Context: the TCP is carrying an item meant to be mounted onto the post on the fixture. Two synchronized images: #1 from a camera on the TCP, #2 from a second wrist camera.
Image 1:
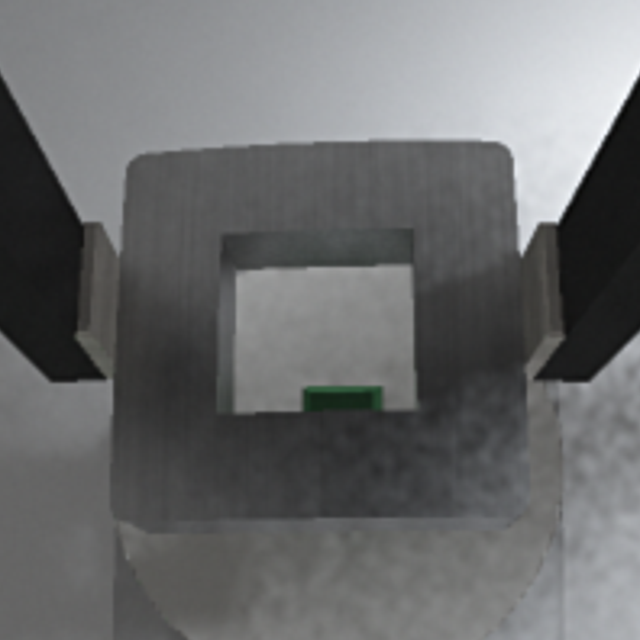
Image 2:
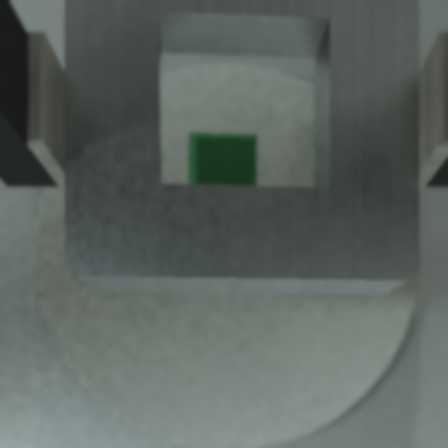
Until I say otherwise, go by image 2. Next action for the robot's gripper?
It's lined up and straight, so push it straight on.
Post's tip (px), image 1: [342, 422]
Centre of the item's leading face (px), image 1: [323, 348]
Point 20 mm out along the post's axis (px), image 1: [334, 388]
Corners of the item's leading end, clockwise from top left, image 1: [149, 195], [502, 184], [517, 531], [135, 535]
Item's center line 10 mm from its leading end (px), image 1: [318, 323]
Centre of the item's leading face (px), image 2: [238, 132]
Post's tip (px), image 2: [223, 164]
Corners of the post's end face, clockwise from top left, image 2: [196, 137], [250, 138], [250, 192], [196, 191]
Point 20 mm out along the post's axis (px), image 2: [229, 125]
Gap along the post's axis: 26.9 mm
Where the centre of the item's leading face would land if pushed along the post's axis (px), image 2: [228, 184]
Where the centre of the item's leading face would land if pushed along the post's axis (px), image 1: [335, 399]

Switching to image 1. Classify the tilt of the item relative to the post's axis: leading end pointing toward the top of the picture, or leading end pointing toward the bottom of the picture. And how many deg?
0°
